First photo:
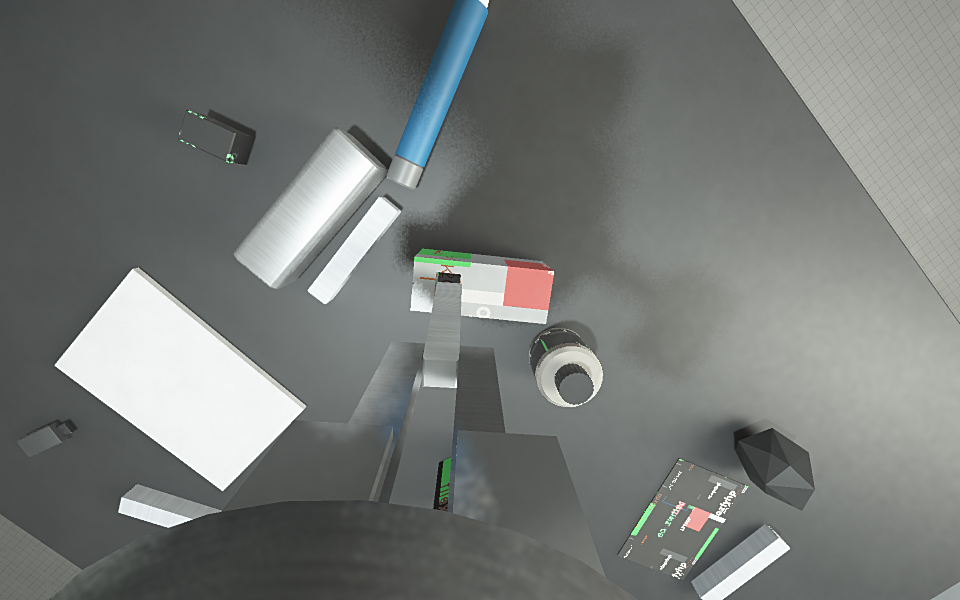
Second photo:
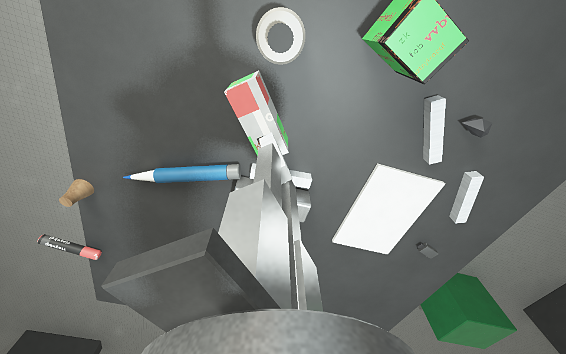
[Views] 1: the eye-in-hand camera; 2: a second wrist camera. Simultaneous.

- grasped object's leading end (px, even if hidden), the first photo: [449, 293]
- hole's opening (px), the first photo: [447, 285]
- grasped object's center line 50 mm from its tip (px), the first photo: [443, 346]
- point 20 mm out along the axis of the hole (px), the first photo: [445, 294]
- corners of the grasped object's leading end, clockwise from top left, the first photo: [438, 282], [460, 284], [459, 304], [437, 302]
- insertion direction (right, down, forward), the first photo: [0.00, -0.24, 0.97]
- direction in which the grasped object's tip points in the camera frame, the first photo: [0.00, -0.42, 0.91]
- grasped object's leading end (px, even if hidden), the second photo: [268, 141]
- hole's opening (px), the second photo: [265, 142]
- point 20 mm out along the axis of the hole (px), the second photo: [264, 152]
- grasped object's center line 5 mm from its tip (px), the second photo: [268, 143]
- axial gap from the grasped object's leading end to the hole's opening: 4 mm
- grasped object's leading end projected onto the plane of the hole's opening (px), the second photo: [268, 139]
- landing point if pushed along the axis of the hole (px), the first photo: [449, 292]
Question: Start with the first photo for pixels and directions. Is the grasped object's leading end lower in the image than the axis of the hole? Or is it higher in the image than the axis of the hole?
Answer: lower
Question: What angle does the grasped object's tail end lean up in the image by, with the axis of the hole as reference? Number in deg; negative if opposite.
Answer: -11
